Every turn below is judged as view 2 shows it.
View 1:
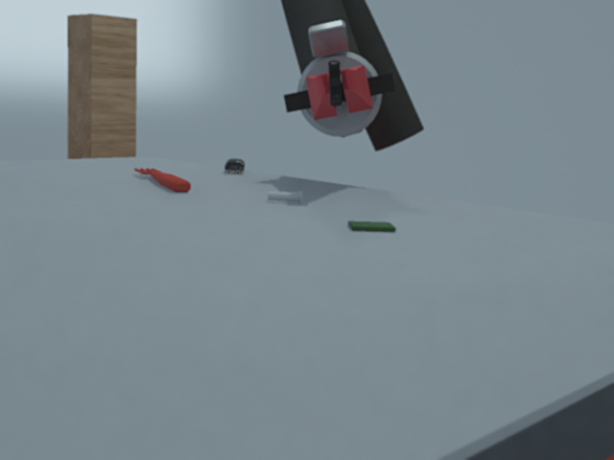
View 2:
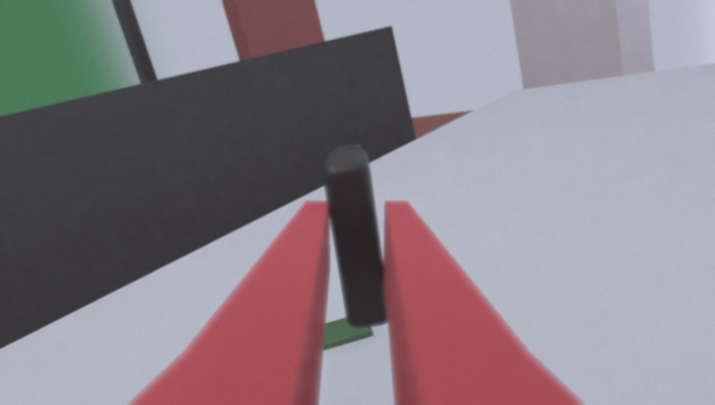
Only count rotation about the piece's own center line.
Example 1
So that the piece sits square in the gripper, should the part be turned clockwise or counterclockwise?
Clockwise
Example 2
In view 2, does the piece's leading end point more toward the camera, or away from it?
Away
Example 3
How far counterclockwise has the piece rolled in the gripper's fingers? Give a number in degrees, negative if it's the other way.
8.1
